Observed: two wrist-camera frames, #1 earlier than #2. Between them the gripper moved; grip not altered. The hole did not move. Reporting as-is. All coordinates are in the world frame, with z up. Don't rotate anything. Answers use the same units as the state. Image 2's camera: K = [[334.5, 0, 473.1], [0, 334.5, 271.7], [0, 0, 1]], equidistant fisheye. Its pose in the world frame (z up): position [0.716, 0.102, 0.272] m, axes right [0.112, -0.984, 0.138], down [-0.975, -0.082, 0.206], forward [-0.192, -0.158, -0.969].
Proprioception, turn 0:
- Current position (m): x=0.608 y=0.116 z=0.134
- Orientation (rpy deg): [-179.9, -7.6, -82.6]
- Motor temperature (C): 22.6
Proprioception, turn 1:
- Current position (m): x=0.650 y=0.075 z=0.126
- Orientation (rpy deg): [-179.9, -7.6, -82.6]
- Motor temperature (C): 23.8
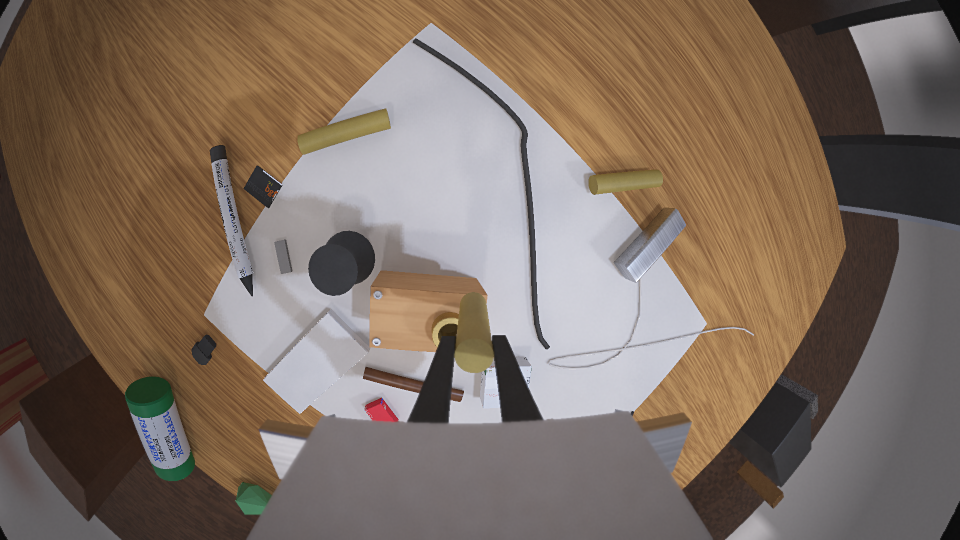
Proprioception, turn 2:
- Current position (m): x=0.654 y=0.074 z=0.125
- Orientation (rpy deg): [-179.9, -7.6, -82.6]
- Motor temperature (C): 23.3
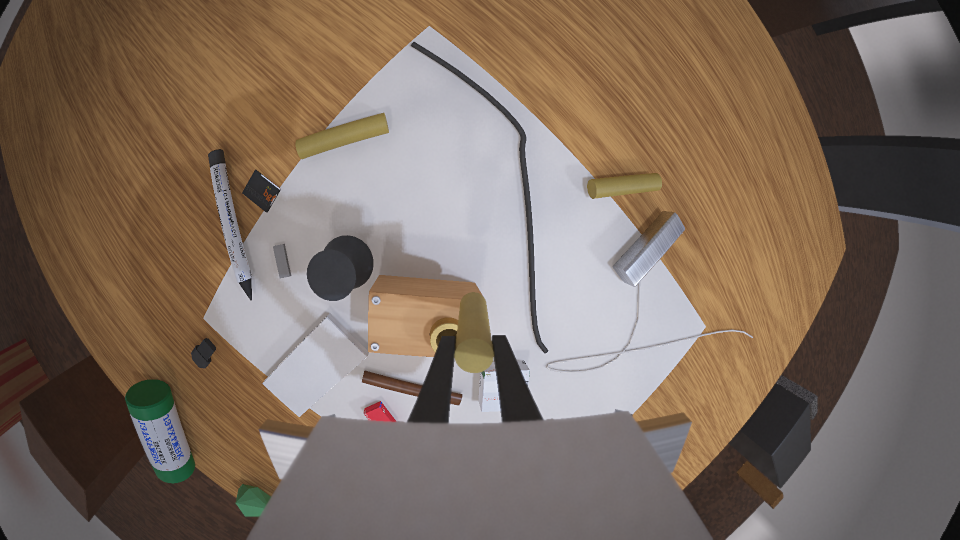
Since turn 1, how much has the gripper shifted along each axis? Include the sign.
x=0.004 y=-0.001 z=-0.001
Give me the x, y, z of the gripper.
x=0.654 y=0.074 z=0.125
